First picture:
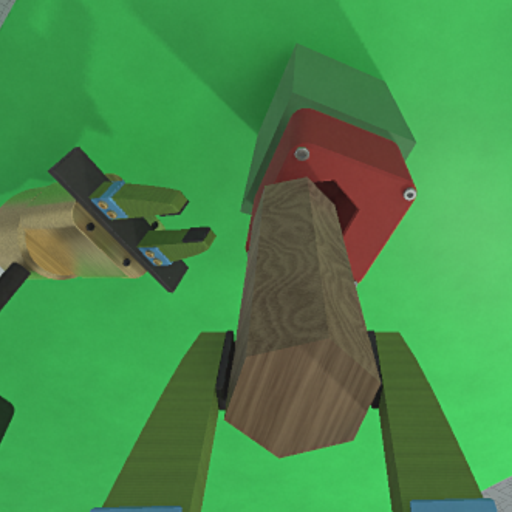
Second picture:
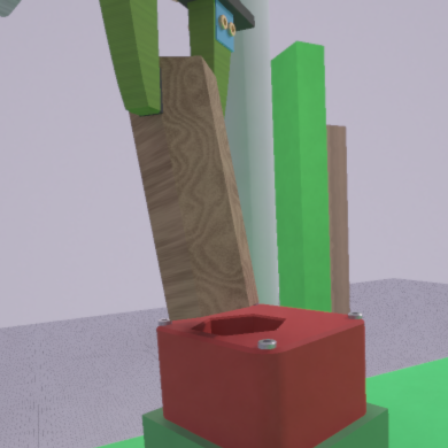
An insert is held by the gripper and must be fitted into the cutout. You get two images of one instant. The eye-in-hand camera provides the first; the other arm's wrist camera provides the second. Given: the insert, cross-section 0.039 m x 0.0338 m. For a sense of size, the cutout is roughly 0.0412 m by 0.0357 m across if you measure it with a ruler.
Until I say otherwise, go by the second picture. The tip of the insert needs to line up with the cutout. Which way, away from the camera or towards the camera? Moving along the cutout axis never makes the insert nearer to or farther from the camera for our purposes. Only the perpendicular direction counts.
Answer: Away
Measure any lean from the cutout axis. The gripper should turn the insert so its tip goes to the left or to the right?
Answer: So the tip goes to the left.
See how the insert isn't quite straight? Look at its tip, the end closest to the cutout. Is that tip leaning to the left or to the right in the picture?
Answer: Right
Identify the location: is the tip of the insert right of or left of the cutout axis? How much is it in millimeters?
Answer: 9.9 mm left
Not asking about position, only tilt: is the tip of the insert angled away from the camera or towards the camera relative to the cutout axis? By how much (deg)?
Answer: 7 degrees towards
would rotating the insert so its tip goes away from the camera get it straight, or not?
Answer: yes
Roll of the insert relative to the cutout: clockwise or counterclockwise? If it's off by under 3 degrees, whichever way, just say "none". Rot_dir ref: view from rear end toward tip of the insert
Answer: Counterclockwise
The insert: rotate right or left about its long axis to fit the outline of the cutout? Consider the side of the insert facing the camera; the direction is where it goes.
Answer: Left
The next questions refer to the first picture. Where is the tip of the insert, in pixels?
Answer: (293, 213)
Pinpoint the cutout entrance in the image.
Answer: (315, 214)
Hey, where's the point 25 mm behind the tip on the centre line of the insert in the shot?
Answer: (295, 242)
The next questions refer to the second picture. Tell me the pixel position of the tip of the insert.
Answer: (215, 311)
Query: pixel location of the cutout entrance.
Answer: (239, 323)
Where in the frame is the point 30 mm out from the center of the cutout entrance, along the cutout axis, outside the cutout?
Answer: (236, 255)
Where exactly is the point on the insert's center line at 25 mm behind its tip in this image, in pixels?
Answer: (204, 252)
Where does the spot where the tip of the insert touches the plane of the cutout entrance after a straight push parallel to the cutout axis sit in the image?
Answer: (216, 328)
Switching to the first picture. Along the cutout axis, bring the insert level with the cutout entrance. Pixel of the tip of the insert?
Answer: (294, 204)
